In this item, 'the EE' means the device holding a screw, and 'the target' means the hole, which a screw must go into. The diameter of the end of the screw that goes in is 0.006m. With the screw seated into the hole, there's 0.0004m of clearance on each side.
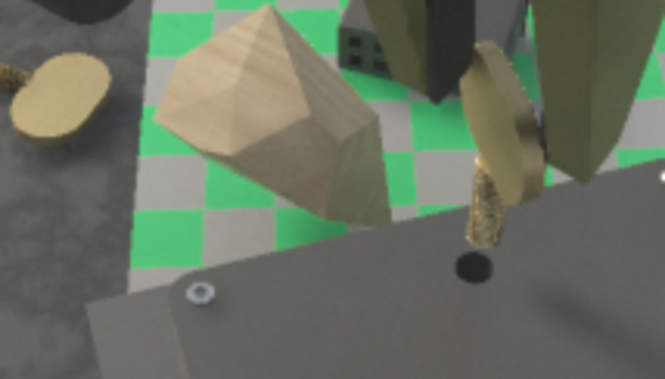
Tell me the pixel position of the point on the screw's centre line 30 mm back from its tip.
[502, 116]
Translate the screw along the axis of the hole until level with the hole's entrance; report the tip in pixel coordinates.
[481, 259]
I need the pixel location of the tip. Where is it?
[484, 236]
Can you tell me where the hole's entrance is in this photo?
[474, 267]
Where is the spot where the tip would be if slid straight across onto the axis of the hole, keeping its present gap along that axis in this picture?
[477, 244]
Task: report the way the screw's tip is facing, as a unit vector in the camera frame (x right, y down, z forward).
[-0.05, 0.62, 0.78]
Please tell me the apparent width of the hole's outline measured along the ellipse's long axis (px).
40 px
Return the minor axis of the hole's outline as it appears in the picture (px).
32 px
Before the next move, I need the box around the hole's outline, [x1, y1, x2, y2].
[454, 251, 494, 283]
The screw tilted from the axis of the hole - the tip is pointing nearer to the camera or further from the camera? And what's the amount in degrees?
further, 0.3°
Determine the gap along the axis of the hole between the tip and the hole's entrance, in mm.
6.6 mm
